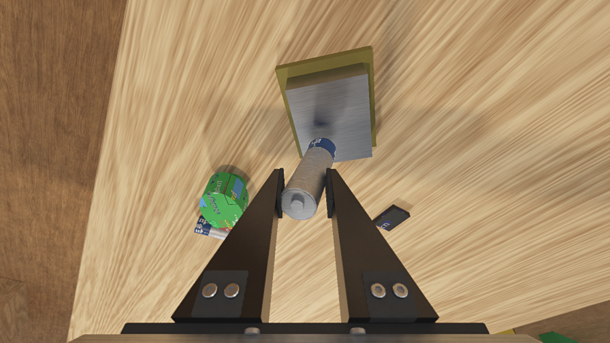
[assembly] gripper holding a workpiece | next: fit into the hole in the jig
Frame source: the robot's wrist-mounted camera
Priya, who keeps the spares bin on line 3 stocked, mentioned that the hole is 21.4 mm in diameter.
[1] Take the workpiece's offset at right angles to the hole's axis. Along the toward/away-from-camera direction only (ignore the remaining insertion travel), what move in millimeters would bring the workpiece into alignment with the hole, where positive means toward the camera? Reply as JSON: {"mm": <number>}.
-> {"mm": -6.8}
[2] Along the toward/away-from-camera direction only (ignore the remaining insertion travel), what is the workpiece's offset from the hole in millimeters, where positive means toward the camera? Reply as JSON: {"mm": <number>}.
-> {"mm": 6.8}
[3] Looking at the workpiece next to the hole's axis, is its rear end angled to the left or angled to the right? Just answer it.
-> left
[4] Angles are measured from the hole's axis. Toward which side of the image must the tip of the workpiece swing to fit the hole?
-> Left
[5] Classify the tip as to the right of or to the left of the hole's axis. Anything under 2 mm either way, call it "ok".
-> ok
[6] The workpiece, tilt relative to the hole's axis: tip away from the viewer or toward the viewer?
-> away
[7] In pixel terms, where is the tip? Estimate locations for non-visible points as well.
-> (322, 150)
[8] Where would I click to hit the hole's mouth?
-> (321, 148)
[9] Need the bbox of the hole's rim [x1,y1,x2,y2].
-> [308, 137, 334, 159]
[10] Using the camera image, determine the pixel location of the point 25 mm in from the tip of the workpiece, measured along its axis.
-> (315, 165)
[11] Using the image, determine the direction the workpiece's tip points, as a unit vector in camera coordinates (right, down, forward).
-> [0.25, -0.48, 0.84]
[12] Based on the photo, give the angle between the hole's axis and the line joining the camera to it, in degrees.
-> 36
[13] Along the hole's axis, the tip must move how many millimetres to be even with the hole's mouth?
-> 11.9 mm
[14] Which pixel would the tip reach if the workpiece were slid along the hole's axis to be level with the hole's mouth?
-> (322, 141)
